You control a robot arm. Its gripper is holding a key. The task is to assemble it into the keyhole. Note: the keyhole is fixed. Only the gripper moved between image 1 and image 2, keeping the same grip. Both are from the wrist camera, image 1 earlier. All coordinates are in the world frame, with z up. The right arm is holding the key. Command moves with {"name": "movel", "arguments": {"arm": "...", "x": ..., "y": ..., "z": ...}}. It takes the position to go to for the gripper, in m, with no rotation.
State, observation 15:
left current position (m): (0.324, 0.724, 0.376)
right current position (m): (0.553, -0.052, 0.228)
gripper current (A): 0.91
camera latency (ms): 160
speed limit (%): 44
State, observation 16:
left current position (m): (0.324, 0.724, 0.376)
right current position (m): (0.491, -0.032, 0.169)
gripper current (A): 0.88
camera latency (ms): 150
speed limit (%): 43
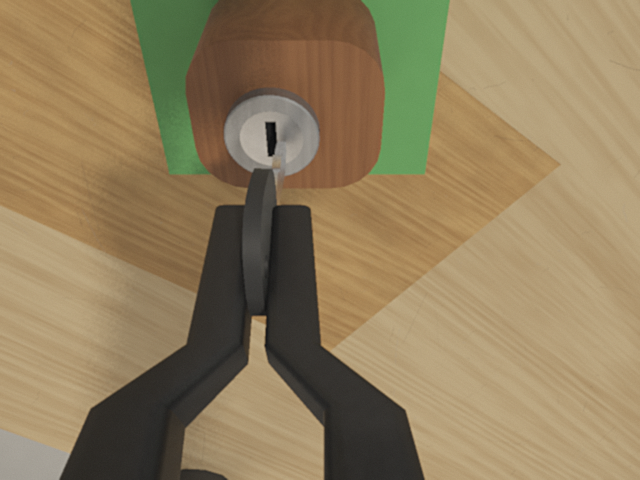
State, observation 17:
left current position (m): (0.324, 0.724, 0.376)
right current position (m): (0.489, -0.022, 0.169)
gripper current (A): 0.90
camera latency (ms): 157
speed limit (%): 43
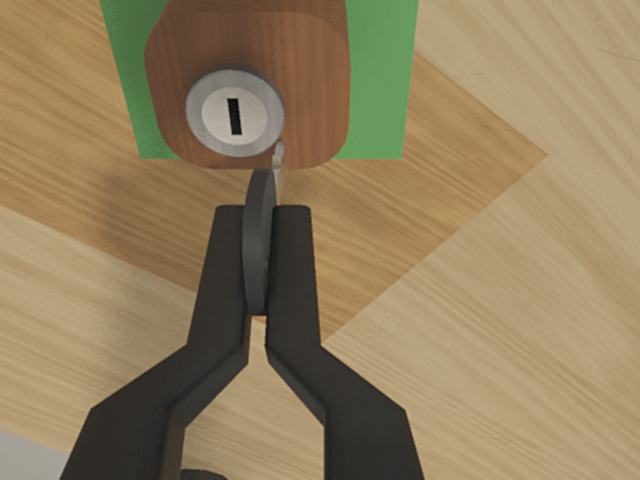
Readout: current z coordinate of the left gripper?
0.376
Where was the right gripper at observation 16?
(0.491, -0.032, 0.169)
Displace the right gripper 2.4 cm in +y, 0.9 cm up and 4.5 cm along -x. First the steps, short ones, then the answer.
Now at (0.489, -0.022, 0.169)
Move by (-0.045, 0.024, 0.009)
x: 0.489 - 0.045 = 0.444
y: -0.022 + 0.024 = 0.002
z: 0.169 + 0.009 = 0.178
So: {"name": "movel", "arguments": {"arm": "right", "x": 0.444, "y": 0.002, "z": 0.178}}
